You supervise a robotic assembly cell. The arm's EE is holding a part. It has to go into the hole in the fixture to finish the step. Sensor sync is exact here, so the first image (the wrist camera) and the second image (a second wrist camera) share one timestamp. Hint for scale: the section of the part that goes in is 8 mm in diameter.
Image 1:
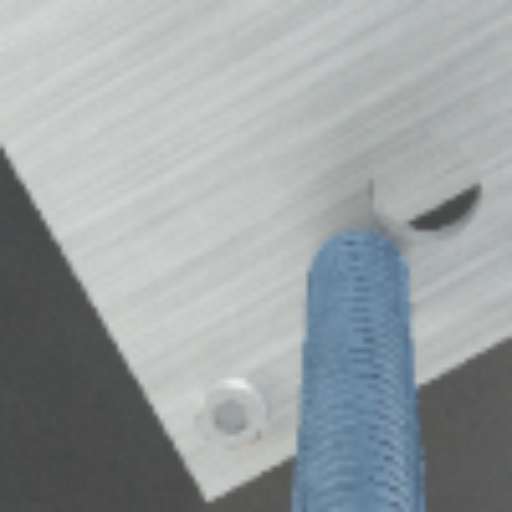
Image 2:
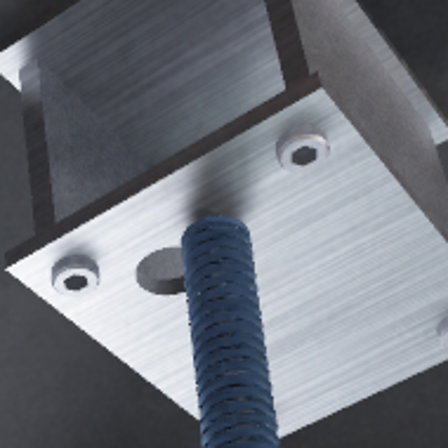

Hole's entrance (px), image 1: (425, 188)
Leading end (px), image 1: (358, 278)
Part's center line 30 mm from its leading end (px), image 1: (358, 484)
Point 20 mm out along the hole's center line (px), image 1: (420, 303)
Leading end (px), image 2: (215, 237)
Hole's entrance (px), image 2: (171, 271)
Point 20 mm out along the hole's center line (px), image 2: (195, 412)
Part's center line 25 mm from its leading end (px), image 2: (238, 423)
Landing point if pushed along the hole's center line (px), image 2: (213, 227)
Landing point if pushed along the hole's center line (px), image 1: (359, 270)
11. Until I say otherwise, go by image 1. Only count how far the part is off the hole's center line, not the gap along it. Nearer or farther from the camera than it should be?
farther
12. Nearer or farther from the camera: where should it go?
nearer
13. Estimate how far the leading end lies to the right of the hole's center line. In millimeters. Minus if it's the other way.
-4.6
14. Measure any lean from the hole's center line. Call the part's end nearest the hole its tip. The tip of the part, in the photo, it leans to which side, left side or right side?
left
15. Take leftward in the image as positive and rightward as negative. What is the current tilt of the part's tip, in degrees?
3°
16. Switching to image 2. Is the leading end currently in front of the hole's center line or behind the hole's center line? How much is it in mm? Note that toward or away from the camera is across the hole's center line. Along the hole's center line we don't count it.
In front, 6.0 mm
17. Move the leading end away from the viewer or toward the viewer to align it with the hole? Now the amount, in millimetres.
Away, 6.0 mm
